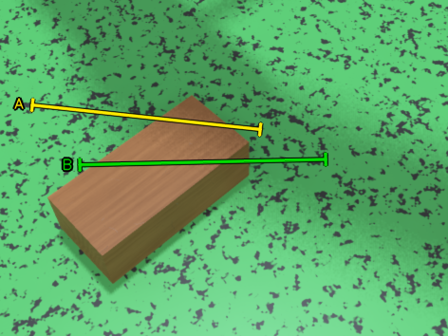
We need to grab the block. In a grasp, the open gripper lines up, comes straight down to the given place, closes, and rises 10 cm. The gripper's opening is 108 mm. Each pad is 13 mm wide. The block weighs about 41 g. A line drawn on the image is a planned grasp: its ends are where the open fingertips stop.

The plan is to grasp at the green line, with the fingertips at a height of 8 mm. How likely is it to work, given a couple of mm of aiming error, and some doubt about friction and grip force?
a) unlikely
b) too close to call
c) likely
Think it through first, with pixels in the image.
Open fingertips: [79, 164] and [325, 159]
Way in: clear.
The fingers overlap it by 17 mm from their tips.
Width at the pads: 47 mm
Once gripped, the pads press on it about 15° from head-on.
Weight: about 41 g
Center of mass: [153, 185], 19 mm horizontally from the middle of where it's gripped
The pads can hold that.
Answer: c
